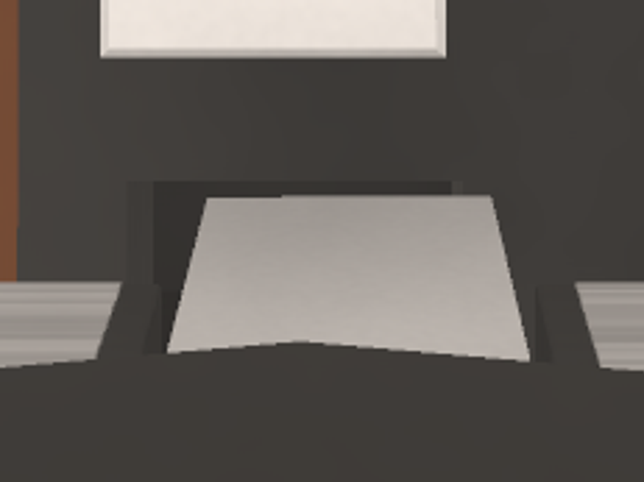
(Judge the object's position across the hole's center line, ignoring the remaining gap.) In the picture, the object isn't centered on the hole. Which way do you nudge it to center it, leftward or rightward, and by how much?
Leftward, 3.7 mm

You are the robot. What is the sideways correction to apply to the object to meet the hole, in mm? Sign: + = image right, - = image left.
-3.7 mm

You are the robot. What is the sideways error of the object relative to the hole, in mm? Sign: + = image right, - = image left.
+3.7 mm

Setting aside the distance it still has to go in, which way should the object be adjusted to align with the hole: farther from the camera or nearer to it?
Farther

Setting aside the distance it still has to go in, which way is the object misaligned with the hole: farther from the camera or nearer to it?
Nearer

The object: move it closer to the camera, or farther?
Farther
